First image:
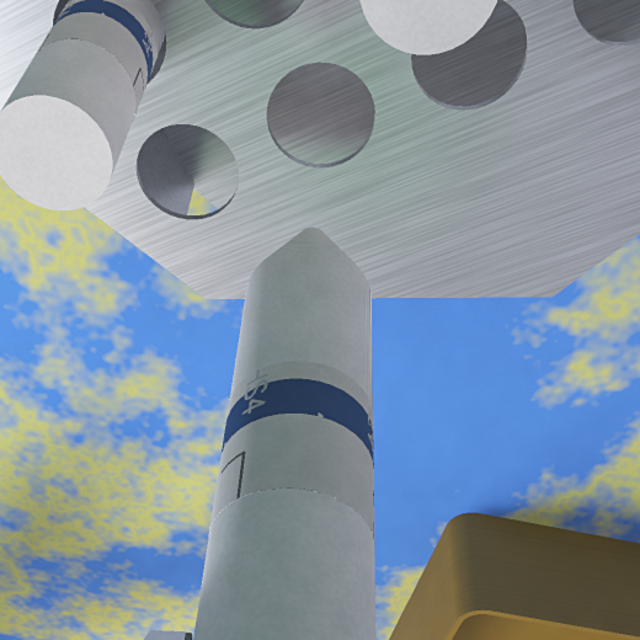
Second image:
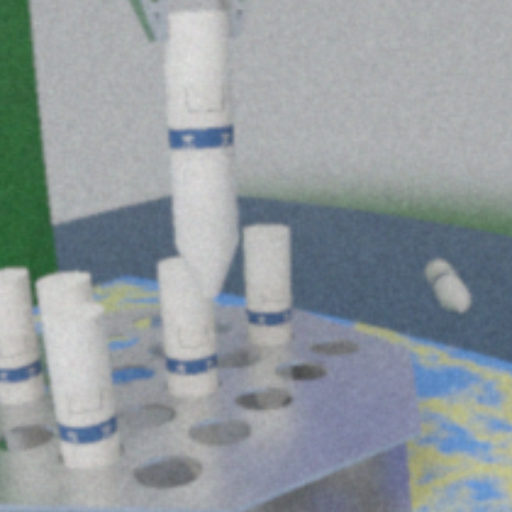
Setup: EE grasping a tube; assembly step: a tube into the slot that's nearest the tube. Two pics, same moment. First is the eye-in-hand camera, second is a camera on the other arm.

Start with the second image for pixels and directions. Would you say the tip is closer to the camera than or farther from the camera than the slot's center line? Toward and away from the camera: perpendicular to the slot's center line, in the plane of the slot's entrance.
farther
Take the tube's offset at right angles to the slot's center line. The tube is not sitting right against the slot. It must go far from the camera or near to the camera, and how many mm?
Near to the camera, by 1 mm.
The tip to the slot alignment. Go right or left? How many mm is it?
right, 1 mm
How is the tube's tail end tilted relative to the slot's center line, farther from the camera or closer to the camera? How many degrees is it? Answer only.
0°
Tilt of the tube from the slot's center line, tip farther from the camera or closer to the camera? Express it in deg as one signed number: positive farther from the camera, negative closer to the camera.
0
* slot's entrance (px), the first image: (320, 117)
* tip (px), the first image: (312, 240)
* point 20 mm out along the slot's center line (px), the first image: (318, 154)
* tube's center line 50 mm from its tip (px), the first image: (301, 399)
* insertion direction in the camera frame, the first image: [0.06, -0.70, 0.71]
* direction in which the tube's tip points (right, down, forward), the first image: [0.06, -0.70, 0.71]
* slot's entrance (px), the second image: (219, 431)
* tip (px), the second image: (210, 295)
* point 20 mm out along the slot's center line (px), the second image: (217, 387)
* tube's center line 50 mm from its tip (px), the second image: (203, 169)
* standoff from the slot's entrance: 59 mm
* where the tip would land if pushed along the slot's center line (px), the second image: (218, 430)
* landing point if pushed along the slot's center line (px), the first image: (320, 113)
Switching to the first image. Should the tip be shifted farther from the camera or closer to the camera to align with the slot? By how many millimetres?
farther, 1 mm
